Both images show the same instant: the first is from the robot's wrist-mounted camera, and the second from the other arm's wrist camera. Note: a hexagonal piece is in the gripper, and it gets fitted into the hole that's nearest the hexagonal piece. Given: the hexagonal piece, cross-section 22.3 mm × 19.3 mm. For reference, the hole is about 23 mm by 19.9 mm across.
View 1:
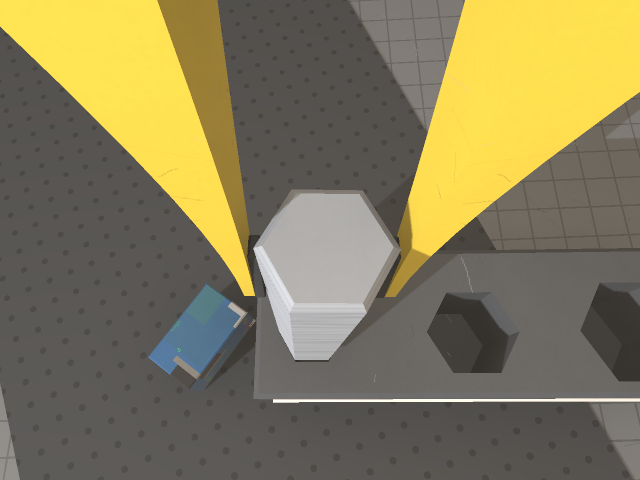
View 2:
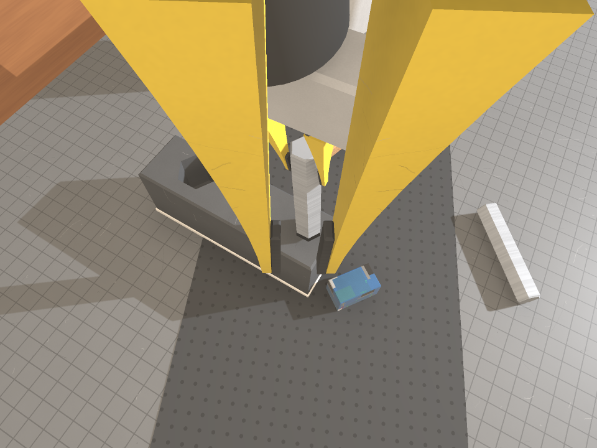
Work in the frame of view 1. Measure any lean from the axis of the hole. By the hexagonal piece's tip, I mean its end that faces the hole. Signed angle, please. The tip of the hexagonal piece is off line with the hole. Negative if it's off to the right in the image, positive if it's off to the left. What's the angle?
4.6°
